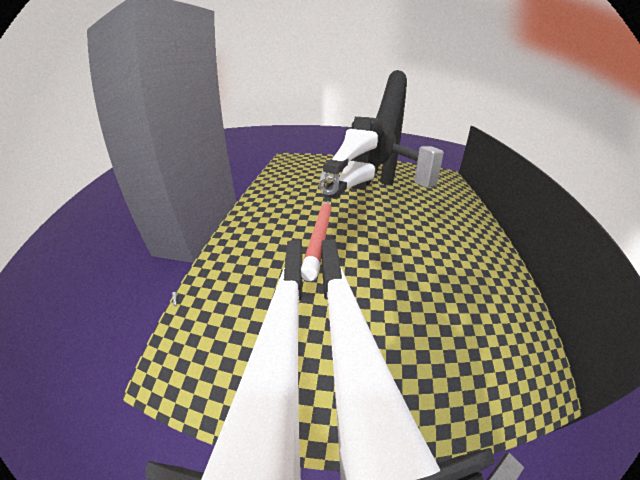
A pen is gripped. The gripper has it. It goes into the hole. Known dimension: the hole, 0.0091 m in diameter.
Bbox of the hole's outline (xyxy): [323, 181, 334, 190]
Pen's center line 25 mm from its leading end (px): (325, 210)
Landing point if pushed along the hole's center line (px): (328, 199)
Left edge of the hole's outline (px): (323, 185)
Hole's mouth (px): (328, 186)
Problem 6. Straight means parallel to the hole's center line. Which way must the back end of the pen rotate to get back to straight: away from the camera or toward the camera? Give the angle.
Away from the camera, 8°
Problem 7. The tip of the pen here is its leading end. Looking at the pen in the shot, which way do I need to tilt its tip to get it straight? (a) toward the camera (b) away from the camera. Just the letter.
a
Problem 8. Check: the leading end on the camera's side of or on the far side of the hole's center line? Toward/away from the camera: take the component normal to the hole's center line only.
Far side
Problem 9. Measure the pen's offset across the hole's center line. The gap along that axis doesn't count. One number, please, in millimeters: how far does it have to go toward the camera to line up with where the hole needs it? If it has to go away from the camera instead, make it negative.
+13 mm
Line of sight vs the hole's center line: 23°
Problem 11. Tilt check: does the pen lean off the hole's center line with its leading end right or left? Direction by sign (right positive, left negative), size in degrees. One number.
3
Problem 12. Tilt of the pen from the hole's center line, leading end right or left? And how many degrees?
3° right
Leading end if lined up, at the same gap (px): (328, 187)
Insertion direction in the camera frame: [0.08, -0.61, 0.79]
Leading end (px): (328, 201)
